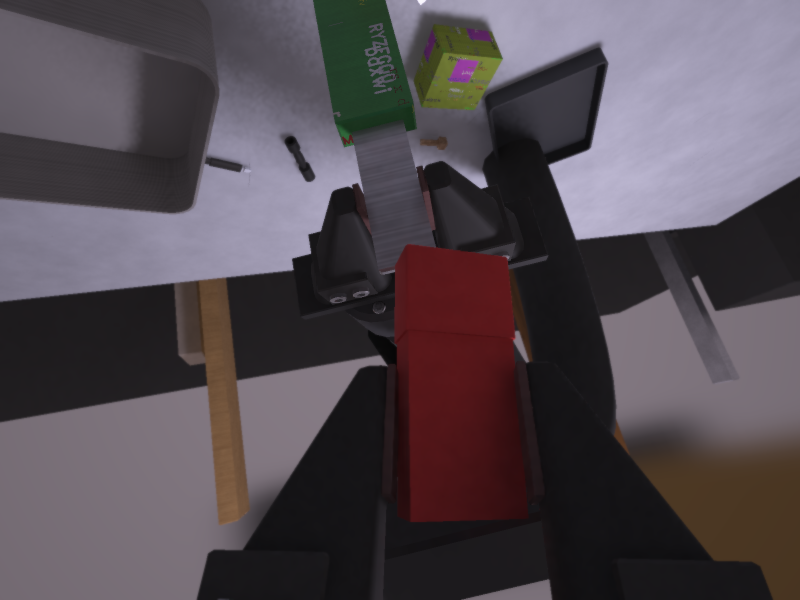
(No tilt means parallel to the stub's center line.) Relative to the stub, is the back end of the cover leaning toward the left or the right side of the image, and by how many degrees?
Toward the left side, 11 degrees
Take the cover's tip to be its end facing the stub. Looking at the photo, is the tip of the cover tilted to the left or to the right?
To the right.
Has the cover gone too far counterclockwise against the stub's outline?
No
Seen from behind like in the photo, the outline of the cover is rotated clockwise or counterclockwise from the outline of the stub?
clockwise
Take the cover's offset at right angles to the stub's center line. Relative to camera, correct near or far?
Far
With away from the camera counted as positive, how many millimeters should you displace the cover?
9 mm
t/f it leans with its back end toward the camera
true
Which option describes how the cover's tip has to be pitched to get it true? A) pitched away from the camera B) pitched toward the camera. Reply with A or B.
B
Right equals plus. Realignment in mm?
-10 mm
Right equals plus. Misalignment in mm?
10 mm
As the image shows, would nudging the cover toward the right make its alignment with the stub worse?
Yes
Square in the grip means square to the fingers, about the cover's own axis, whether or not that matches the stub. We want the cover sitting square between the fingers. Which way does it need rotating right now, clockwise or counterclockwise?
It needs rotating counterclockwise, by 21°.
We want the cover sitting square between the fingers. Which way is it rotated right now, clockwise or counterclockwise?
Right now it's rotated clockwise, by 21°.
